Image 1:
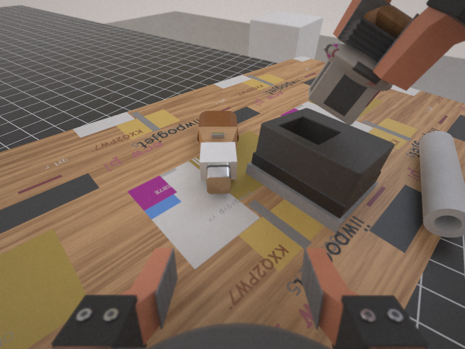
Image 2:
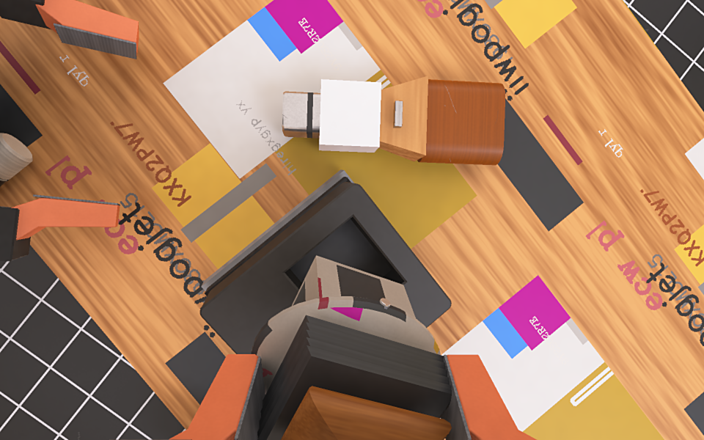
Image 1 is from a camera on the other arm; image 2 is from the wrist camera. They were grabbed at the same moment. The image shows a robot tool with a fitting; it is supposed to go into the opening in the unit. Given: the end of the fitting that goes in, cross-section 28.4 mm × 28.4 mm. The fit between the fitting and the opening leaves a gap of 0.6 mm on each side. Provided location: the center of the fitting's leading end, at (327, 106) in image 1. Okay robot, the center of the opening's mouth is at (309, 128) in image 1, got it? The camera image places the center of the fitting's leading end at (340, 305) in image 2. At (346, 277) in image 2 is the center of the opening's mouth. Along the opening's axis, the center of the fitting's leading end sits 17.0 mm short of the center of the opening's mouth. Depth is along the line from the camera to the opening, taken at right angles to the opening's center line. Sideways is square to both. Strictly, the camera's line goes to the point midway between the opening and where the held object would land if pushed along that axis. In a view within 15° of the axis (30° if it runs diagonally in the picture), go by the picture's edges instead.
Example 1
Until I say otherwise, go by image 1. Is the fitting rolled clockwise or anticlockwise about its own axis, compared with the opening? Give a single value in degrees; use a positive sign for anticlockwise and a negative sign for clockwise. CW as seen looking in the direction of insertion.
29
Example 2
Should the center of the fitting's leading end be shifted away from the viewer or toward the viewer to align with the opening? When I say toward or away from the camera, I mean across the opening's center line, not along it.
away
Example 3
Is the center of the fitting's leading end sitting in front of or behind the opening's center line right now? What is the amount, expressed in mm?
in front, 1.8 mm
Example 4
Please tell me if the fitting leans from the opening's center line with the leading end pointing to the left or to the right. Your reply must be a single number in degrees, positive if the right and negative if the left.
-19
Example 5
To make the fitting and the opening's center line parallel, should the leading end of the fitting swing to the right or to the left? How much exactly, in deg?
right, 19°
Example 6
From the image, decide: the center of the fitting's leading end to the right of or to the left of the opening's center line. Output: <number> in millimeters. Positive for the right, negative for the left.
5.9
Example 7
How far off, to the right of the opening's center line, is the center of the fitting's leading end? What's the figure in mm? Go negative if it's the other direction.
5.9
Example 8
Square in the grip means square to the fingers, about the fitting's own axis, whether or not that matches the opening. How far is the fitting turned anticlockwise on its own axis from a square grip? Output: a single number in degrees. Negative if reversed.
-25
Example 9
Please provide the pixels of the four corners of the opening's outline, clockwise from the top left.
(278, 125), (303, 116), (340, 132), (318, 144)
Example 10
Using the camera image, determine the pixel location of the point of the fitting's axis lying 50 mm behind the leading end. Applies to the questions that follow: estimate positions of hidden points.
(392, 20)
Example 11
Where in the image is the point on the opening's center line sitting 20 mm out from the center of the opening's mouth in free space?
(319, 98)
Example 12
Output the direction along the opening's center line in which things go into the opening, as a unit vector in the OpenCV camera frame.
[-0.12, 0.80, 0.58]
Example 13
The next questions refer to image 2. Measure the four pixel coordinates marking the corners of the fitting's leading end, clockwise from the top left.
(317, 255), (399, 283), (361, 348), (282, 326)
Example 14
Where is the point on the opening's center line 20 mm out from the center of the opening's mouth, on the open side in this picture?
(356, 293)
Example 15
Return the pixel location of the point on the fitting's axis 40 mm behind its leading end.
(355, 412)
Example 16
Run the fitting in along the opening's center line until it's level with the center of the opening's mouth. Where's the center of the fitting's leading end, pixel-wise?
(333, 290)
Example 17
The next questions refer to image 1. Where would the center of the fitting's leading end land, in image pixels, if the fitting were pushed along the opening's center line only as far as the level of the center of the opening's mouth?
(318, 132)
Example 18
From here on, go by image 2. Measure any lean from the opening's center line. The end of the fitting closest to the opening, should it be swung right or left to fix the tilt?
It should be swung left.
